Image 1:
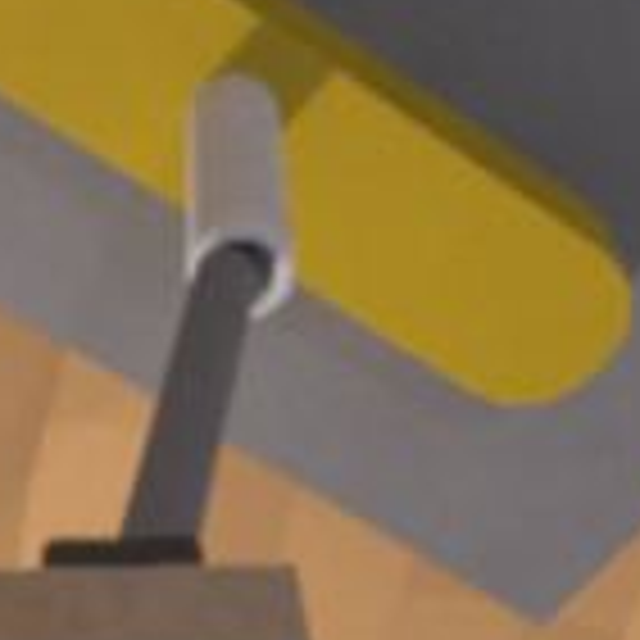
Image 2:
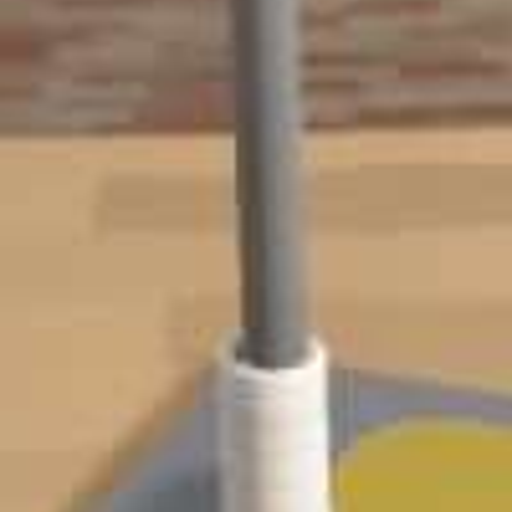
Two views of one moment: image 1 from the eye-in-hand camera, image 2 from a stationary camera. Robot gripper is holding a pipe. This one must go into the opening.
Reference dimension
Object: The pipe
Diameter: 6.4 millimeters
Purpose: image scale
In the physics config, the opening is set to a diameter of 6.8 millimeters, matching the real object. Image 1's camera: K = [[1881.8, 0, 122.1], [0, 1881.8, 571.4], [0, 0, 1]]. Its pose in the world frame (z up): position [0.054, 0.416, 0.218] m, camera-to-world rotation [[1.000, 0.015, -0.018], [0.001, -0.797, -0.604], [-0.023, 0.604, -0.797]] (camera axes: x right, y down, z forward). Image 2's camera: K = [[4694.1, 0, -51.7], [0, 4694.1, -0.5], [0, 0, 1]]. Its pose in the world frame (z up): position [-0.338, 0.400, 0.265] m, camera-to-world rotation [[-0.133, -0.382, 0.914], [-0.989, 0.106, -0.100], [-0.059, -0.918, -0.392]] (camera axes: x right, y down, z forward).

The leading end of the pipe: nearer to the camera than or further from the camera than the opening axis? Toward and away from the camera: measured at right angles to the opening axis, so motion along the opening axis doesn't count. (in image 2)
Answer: Nearer
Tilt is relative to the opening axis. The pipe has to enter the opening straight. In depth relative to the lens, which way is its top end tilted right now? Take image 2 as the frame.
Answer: Toward the lens
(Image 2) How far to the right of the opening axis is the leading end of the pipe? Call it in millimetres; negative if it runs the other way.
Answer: 1
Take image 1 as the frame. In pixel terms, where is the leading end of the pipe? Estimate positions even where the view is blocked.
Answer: (225, 278)
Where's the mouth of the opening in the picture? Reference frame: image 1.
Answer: (241, 273)
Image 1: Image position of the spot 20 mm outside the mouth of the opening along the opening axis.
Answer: (247, 379)
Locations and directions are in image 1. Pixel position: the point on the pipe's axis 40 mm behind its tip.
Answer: (168, 500)
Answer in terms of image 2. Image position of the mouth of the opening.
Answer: (270, 349)
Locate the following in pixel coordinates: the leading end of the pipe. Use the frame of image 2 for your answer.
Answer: (275, 351)
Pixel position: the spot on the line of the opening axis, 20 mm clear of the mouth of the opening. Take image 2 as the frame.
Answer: (263, 163)
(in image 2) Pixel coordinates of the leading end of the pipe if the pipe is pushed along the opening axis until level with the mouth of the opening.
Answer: (276, 356)
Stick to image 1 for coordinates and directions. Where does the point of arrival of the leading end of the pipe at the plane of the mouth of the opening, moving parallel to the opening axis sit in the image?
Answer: (225, 275)
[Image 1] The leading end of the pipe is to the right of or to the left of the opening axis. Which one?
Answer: Left
